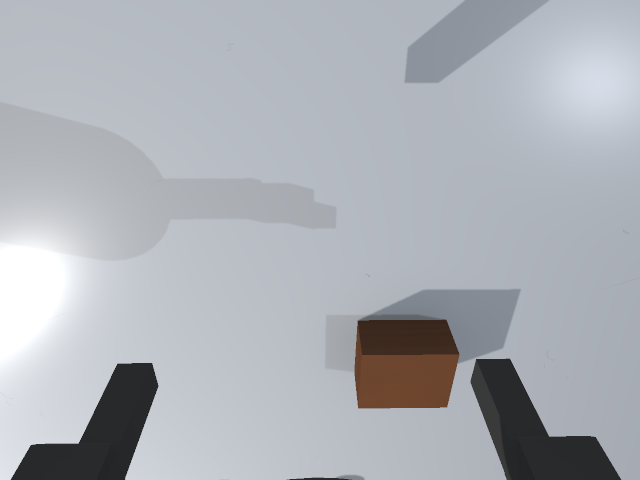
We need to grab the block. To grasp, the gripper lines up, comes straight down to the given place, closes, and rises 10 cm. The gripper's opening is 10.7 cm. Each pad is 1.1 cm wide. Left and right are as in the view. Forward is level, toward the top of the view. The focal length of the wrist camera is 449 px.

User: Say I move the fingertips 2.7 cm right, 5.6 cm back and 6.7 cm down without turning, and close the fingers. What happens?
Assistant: It's held firmly, and lifts cleanly.

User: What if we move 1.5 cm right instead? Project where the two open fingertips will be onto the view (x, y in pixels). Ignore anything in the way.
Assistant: (199, 373) and (515, 369)

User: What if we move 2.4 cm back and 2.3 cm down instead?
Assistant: (185, 371) and (446, 367)

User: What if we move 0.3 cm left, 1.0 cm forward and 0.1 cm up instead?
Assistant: (138, 355) and (469, 351)

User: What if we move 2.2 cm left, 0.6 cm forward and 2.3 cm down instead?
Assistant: (112, 315) and (399, 312)

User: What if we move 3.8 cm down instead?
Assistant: (183, 301) and (444, 298)

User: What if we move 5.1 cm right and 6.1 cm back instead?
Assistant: (310, 475) and (570, 471)

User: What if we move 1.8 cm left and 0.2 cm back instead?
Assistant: (104, 379) and (420, 375)
